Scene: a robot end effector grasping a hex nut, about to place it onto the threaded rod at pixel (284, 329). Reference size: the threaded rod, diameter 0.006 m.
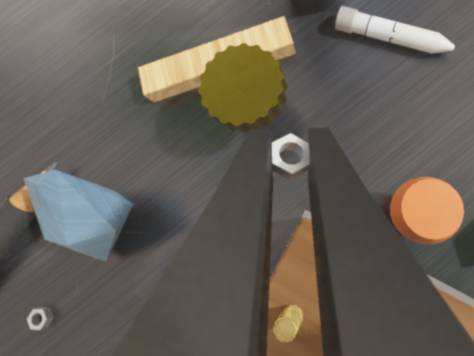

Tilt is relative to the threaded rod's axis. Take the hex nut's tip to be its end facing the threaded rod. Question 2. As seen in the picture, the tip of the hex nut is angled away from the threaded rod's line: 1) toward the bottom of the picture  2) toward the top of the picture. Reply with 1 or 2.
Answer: 1

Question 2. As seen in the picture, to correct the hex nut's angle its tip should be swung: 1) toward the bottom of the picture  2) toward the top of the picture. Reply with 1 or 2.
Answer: 2

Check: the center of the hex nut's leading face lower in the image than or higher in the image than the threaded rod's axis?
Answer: Higher

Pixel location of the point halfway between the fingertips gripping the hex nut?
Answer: x=289, y=156

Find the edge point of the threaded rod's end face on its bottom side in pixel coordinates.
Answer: x=284, y=342

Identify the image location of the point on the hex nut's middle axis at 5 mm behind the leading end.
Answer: x=291, y=153

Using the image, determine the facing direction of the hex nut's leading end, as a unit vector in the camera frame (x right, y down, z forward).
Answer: [-0.13, 0.42, 0.90]

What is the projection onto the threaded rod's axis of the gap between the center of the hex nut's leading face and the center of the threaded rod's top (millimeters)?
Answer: 2 mm

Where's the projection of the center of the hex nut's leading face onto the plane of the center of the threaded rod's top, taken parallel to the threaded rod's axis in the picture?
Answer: x=289, y=162
